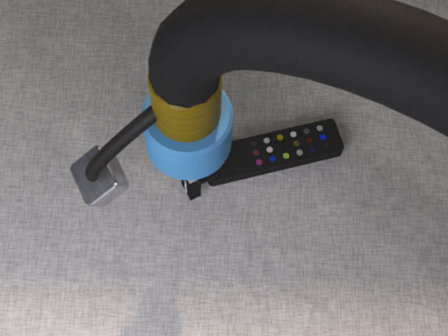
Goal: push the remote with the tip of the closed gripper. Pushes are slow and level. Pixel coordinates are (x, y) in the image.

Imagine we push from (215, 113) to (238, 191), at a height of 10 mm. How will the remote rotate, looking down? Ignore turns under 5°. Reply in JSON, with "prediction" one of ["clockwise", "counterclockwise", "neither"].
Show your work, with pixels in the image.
In the image, it goes mostly down.
The center of mass is at (272, 152).
The push's line passes left of the center of mass.
Pushing down, left of the center of mass, turns it counterclockwise.
Answer: {"prediction": "counterclockwise"}
